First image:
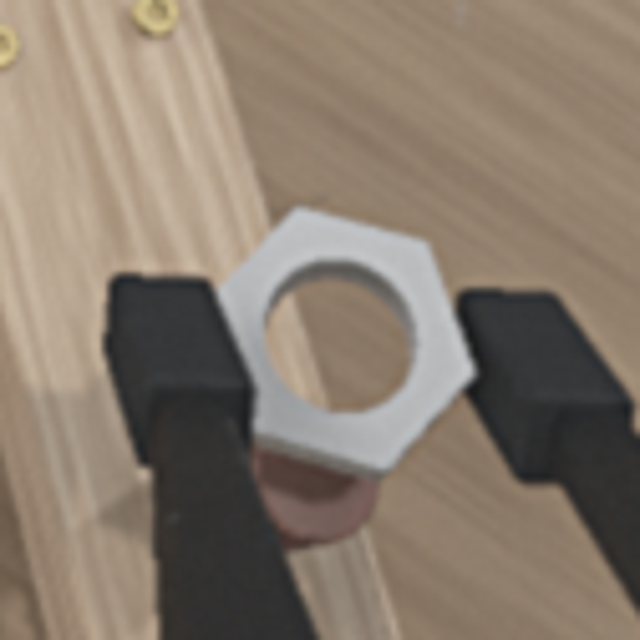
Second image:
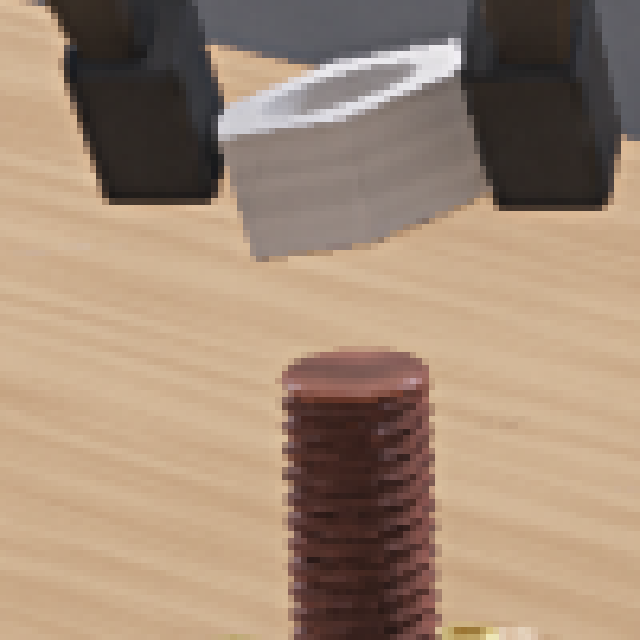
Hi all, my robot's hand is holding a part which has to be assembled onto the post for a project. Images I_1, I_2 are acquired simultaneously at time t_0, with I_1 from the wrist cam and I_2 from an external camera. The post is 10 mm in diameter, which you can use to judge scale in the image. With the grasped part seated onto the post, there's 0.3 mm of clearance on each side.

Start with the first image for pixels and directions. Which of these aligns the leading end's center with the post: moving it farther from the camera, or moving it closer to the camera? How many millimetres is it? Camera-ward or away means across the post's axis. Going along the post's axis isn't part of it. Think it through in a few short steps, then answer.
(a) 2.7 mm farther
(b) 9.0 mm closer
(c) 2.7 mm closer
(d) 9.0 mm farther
The first image: leading end at (336, 352), post at (318, 473)
The second image: leading end at (373, 214), post at (354, 369)
Let g be the gap along the axis, d the offset away from the first image's camera, and s the offset downward in the first image
s ≈ -7.3 mm
In the first image it looks 4.3 mm out along the axis: 0.28 g + 0.96 d + 0.07 s = 4.3
In the second image it looks 9.9 mm out along the axis: 0.95 g + 0.04 d - 0.3 s = 9.9
Solving: g = 8.0 mm, d = 2.7 mm
So: c

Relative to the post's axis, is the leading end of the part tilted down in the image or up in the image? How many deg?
Down, 6°

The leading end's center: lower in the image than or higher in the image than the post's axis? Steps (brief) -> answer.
Leading end at (336, 352), post at (318, 473)
Gap along the axis ≈ 8.0 mm
Pushed straight on, it lands at (307, 366)
Its miss has a component of 104.3 px up in the image
Scale that way ≈ 14.25 px/mm
Offset = 104.3 / 14.25 = 7.3 mm
So: Higher

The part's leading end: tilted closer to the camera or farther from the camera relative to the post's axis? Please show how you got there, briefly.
Leading end at (336, 352)
10 mm back along its center line: (340, 331)
If it were straight, that would be at (375, 334)
The difference has a component of 29.1 px closer to the camera
At about 13.53 px/mm, that's 29.1 / 13.53 = 2.2 mm
Its tail end leans asin(2.2 / 10) = 13° that way, so its leading end points farther from the camera
So: Farther
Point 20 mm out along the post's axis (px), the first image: (397, 450)
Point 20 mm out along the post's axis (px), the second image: (342, 66)
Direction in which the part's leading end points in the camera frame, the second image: [0.29, 0.92, 0.28]
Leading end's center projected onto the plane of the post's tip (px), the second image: (378, 333)
